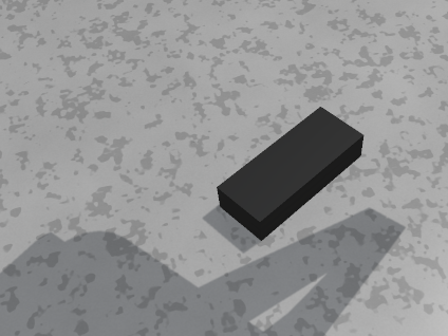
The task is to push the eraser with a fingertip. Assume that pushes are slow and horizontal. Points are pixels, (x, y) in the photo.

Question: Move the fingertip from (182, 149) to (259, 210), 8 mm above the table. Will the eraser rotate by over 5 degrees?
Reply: Yes.

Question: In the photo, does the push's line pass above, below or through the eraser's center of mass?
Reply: Below it

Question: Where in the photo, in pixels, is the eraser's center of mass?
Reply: (292, 170)
